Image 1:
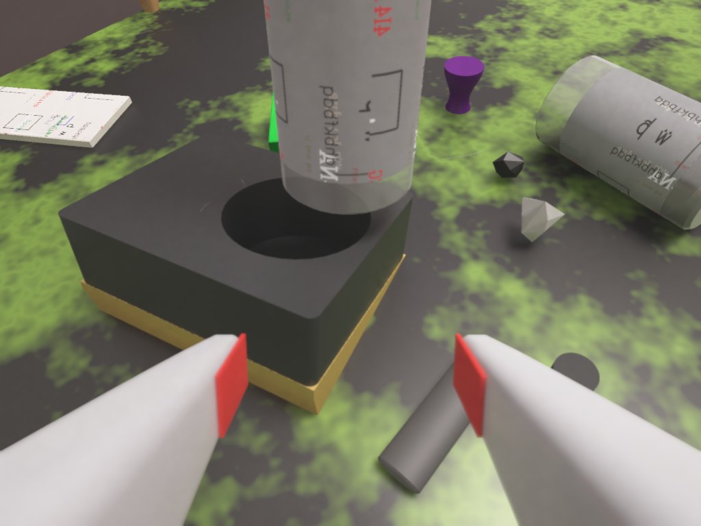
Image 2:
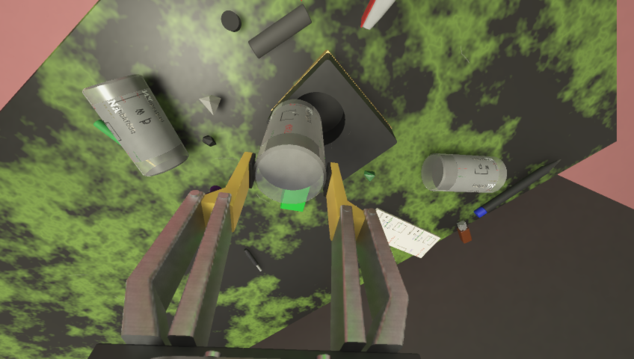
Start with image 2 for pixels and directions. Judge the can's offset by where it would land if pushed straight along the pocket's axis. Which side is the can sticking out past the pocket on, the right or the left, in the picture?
left

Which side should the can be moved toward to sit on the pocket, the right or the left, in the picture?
right

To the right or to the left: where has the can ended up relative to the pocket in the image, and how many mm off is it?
To the left, 21.0 mm

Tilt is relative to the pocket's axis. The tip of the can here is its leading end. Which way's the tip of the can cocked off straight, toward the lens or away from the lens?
Away

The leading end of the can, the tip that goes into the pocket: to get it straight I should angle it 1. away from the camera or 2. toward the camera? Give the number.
2

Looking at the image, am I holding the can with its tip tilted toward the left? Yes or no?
Yes

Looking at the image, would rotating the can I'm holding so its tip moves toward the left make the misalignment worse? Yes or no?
Yes

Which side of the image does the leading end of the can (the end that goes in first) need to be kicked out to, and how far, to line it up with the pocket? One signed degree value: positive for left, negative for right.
-3°
